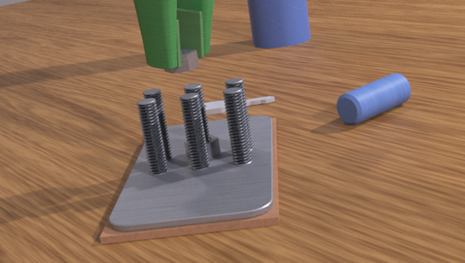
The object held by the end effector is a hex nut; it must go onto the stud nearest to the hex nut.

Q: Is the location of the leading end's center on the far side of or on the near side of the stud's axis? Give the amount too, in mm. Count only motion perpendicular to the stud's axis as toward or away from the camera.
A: Hard to tell from this view: somewhere between 0.0 mm and 10.0 mm to the far side. A closer look or another angle would help.
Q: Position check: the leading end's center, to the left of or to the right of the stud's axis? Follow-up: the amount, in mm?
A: left, 4.0 mm
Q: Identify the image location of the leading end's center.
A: [181, 68]
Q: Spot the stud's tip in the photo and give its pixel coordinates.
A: [192, 85]
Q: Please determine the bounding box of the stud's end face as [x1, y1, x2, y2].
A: [183, 83, 201, 88]
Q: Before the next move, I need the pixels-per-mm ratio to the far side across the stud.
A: 0.4
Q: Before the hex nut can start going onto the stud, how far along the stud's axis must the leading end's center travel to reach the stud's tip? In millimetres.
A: 9.0 mm
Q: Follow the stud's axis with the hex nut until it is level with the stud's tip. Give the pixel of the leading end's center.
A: [184, 85]
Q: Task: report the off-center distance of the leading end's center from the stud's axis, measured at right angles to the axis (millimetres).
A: 5.5 mm
